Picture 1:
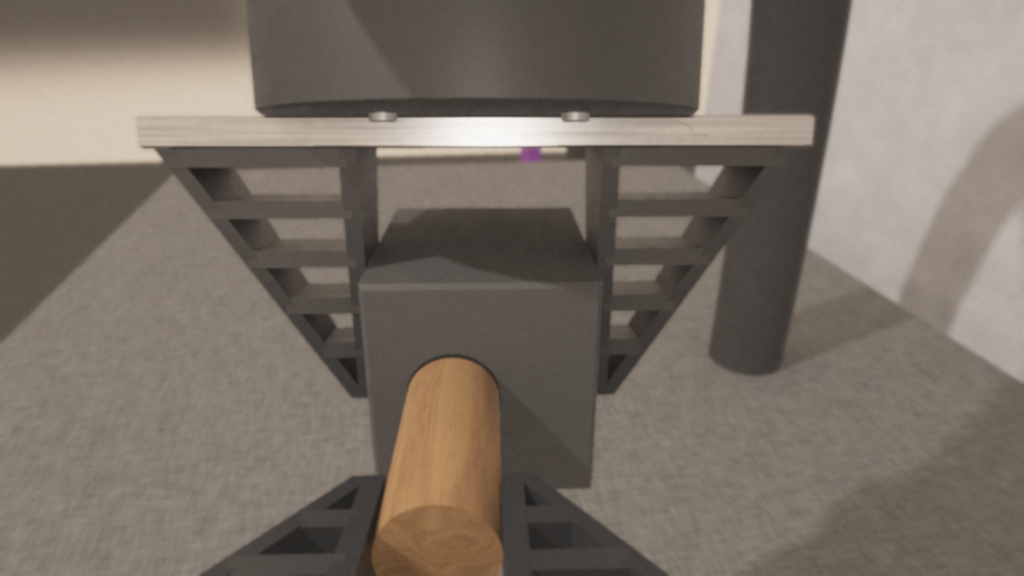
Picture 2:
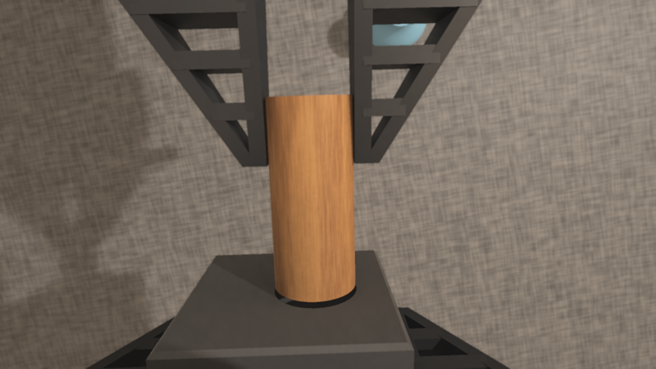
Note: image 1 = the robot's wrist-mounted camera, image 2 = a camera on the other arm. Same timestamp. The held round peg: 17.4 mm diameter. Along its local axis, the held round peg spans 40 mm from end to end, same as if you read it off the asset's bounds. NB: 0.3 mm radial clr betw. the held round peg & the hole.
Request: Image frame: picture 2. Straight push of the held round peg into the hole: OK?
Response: Yes. It's lined up and straight, so slide it straight in.

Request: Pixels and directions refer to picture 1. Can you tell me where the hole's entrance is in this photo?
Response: (453, 395)

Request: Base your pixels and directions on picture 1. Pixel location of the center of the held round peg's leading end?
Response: (453, 398)

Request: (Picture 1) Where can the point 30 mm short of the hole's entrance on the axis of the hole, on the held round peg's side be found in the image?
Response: (443, 500)

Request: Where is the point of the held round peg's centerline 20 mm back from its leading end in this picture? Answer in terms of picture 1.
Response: (446, 464)

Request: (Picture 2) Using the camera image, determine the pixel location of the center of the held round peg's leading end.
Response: (315, 283)

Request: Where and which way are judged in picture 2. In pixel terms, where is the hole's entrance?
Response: (315, 288)

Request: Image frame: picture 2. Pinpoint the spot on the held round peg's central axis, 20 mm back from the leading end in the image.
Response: (312, 193)

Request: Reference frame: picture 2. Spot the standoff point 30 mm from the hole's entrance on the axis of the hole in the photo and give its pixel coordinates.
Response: (310, 151)

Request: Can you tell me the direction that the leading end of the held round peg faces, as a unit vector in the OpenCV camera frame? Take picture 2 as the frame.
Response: [0.03, 0.98, 0.20]

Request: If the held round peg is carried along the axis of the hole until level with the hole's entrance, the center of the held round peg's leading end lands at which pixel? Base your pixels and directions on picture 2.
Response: (315, 288)

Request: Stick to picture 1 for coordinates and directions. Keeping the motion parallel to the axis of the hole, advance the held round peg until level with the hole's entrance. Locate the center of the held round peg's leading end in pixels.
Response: (453, 395)

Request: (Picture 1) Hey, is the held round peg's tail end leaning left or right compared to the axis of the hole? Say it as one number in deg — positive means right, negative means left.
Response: 0
